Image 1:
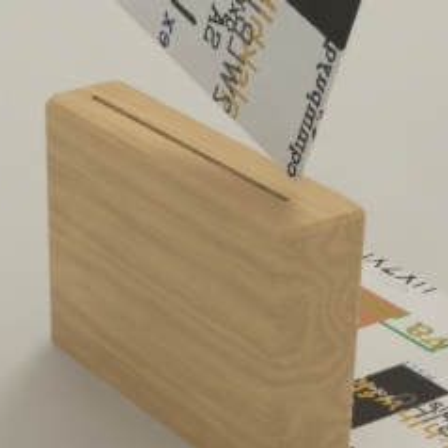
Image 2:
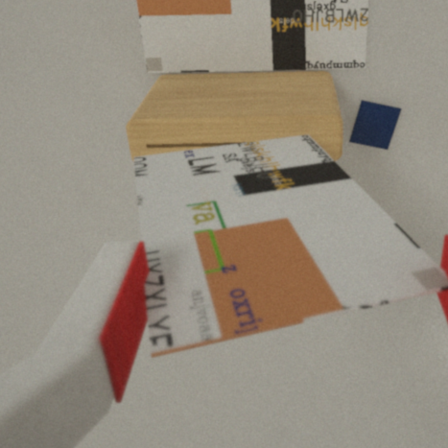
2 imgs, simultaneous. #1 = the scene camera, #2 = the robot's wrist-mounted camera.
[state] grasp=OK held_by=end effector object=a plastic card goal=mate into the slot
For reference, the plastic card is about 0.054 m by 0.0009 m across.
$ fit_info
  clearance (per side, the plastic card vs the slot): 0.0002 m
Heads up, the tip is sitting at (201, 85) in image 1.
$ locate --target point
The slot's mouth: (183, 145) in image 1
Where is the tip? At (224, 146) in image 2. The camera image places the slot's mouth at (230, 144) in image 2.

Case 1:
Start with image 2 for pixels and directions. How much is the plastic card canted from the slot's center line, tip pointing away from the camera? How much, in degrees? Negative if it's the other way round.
9

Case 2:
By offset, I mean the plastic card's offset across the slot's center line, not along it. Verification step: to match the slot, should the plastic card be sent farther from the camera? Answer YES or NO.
YES

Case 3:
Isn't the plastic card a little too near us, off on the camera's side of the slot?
Yes

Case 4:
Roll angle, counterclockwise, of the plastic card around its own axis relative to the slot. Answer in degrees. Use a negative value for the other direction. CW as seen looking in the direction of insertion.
0

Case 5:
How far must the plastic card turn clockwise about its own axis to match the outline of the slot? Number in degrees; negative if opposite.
0

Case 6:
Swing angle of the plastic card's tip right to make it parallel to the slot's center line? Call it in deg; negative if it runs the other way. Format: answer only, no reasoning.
15

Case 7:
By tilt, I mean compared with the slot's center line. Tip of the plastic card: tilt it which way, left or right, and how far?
15° to the right
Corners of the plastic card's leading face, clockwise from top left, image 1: (116, 3), (120, 2), (294, 177), (289, 178)
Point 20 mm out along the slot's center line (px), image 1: (185, 26)
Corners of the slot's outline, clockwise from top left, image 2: (149, 144), (310, 140), (310, 144), (149, 148)
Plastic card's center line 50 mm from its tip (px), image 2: (264, 220)
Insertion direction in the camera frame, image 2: [-0.02, -0.48, 0.88]
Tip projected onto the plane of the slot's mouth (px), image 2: (227, 134)
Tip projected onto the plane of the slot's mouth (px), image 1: (200, 139)

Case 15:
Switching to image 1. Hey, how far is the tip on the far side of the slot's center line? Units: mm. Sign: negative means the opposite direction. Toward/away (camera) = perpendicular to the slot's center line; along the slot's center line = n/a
2
